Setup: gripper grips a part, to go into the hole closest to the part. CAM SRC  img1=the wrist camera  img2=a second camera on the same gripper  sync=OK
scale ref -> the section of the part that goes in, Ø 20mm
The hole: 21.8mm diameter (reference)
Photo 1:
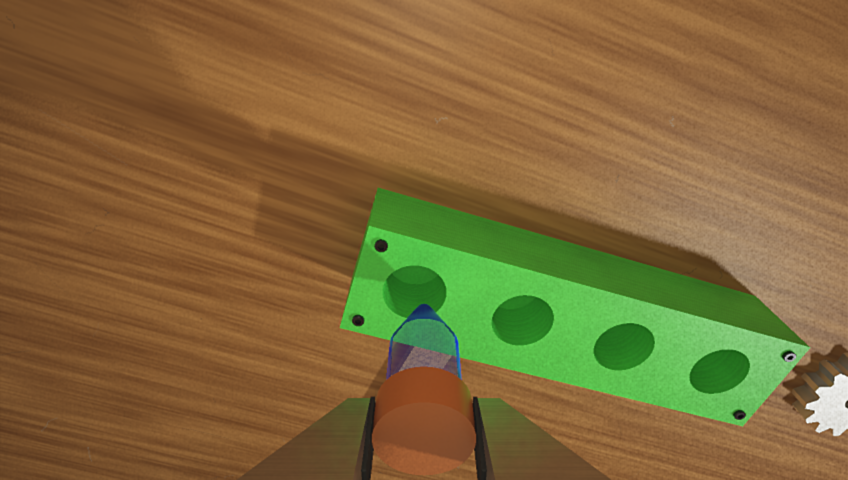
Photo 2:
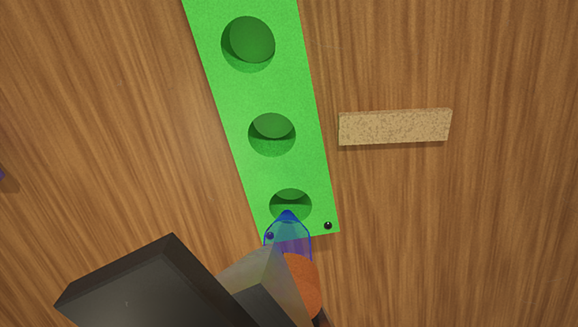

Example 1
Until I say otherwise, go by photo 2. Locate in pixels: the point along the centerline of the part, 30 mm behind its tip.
[286, 259]
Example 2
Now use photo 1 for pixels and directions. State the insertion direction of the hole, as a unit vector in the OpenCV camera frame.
[0.00, -0.46, 0.89]
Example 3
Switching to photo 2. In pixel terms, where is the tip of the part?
[287, 213]
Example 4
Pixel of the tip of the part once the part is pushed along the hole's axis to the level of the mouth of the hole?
[287, 201]
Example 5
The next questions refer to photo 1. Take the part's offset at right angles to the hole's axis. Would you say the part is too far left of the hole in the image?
No
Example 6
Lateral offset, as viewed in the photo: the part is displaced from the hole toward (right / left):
Right
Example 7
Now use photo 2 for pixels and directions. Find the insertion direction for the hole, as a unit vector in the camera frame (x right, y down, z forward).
[0.00, -0.46, 0.89]
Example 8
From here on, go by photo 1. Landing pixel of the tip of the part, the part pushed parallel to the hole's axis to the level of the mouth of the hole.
[423, 292]
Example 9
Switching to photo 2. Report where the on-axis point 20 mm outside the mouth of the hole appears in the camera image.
[290, 232]
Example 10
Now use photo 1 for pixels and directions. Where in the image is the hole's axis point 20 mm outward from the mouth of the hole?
[413, 329]
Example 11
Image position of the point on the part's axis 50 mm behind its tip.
[423, 437]
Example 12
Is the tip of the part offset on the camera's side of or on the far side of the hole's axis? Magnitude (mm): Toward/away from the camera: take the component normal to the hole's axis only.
camera's side, 0.1 mm
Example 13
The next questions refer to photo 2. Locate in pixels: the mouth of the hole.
[290, 206]
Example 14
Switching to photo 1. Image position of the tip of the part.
[423, 310]
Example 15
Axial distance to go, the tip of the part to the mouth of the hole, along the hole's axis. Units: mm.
9.9 mm
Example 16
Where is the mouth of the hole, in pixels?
[414, 293]
